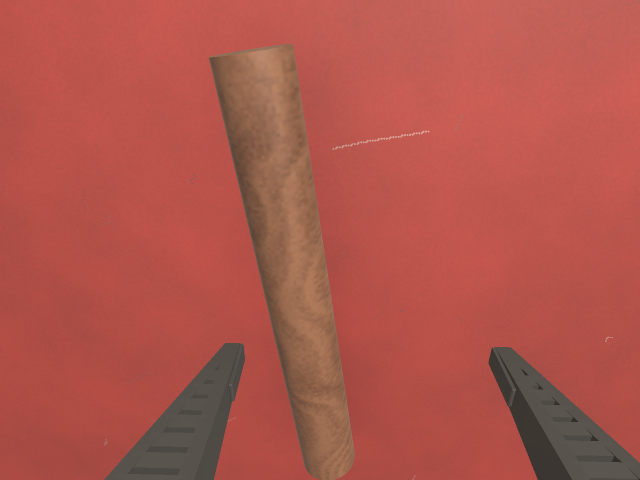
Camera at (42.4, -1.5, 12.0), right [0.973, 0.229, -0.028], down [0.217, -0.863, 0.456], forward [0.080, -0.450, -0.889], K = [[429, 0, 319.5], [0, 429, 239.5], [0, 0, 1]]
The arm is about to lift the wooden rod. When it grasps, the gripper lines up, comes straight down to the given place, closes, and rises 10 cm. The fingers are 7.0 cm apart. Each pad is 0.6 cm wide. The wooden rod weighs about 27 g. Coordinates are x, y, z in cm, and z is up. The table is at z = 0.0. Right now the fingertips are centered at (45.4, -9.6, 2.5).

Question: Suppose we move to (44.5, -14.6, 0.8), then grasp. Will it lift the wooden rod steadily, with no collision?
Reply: Yes

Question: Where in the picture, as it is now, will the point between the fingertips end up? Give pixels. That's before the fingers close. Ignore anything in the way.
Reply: (302, 416)
